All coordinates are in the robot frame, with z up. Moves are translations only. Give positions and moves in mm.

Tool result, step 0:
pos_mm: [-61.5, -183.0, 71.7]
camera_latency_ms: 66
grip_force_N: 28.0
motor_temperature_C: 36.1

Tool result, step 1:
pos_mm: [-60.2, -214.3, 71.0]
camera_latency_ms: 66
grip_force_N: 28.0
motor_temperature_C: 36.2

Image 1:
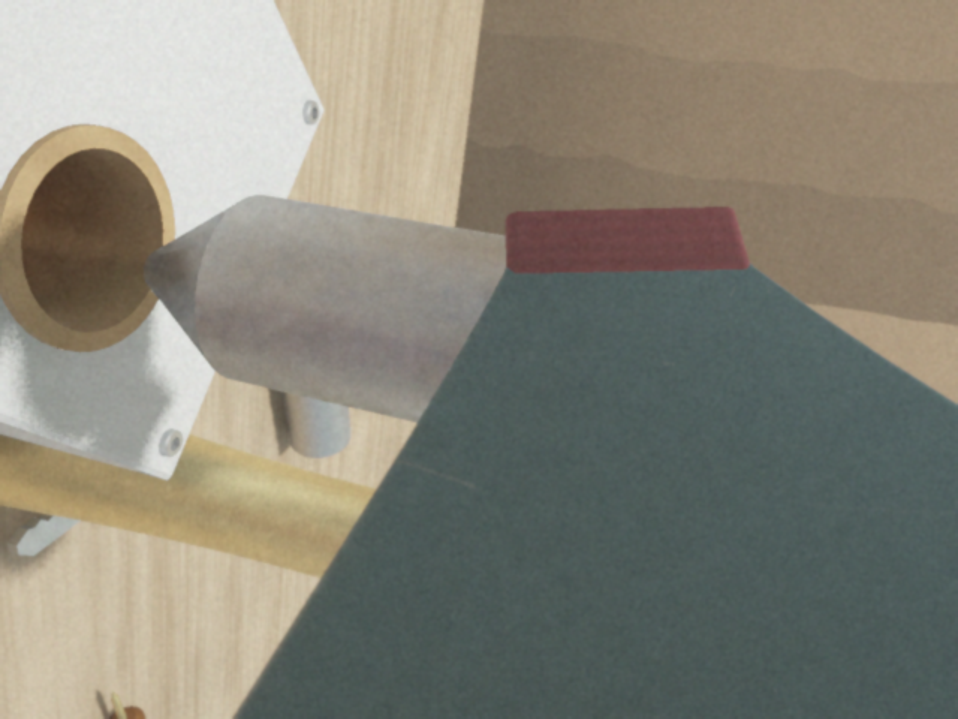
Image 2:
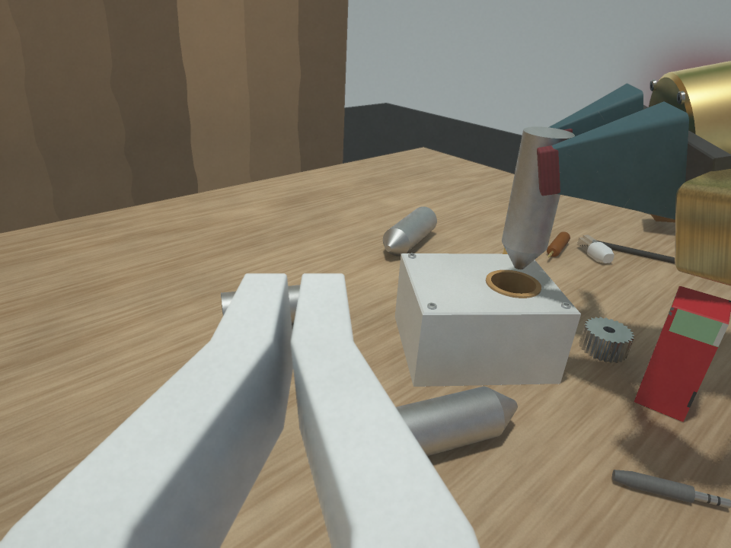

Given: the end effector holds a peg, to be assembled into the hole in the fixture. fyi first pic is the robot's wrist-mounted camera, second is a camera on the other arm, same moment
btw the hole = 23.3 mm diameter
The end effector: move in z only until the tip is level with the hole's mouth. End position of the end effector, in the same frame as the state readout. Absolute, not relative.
[-60.2, -214.3, 62.6]
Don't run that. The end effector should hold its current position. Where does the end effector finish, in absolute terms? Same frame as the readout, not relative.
[-60.2, -214.3, 71.0]
